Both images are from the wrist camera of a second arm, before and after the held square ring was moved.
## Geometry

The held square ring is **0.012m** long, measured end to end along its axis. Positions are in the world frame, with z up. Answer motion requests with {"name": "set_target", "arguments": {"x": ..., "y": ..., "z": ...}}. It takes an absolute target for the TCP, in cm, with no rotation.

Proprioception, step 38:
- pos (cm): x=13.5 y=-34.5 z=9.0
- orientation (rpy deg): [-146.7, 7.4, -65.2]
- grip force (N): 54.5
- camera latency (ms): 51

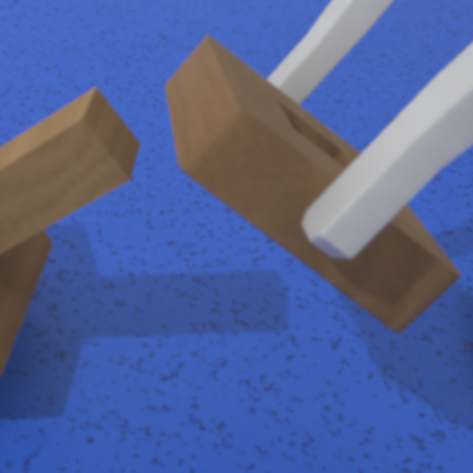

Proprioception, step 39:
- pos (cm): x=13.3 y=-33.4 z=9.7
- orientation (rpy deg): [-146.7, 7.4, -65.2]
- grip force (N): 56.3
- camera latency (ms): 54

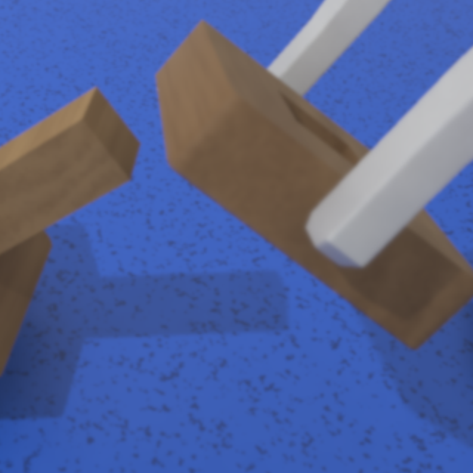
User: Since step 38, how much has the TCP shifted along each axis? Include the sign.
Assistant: x=-0.2 y=1.1 z=0.7
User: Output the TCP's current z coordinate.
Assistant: 9.7 cm
